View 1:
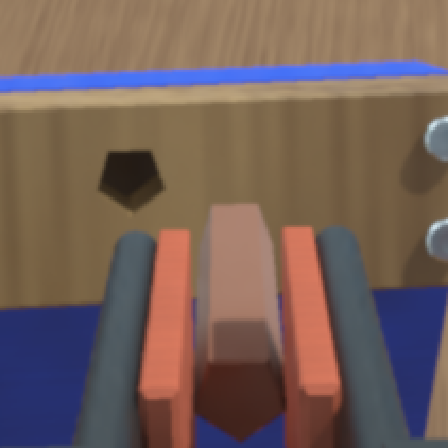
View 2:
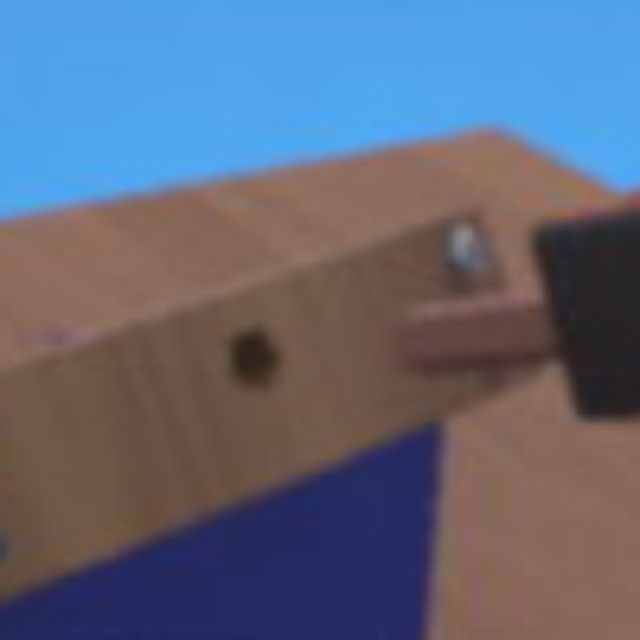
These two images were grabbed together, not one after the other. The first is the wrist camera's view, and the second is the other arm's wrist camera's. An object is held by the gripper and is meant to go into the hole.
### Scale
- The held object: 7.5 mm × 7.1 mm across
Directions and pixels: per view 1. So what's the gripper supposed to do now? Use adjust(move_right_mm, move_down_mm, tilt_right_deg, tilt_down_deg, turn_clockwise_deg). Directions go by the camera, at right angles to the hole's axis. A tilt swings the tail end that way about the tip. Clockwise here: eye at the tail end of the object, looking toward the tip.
adjust(-10.1, -3.7, 6, -8, 0)
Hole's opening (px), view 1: [130, 179]
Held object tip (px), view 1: [235, 233]
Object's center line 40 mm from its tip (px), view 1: [239, 385]
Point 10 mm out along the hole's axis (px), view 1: [134, 193]
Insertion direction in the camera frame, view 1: [-0.10, -0.15, 0.98]
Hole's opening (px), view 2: [254, 360]
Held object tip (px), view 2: [413, 341]
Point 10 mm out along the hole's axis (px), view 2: [309, 340]
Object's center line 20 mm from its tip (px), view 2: [531, 328]
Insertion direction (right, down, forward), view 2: [-0.48, 0.23, 0.85]
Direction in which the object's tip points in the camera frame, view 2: [-0.43, 0.08, 0.90]
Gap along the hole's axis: 14.4 mm
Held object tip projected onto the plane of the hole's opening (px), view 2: [332, 369]
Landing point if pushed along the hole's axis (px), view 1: [221, 211]

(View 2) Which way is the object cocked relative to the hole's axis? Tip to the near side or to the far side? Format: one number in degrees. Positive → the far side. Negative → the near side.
6

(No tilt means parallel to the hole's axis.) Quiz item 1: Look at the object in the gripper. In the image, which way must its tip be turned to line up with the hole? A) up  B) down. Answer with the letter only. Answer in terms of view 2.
B

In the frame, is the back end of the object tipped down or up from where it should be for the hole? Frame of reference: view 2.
down
